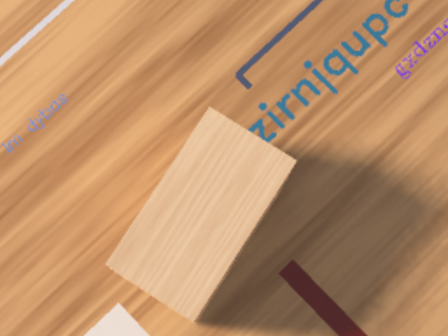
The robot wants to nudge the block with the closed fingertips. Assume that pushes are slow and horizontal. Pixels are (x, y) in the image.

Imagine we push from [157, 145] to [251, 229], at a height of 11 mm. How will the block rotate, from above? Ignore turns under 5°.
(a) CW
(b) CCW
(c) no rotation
a
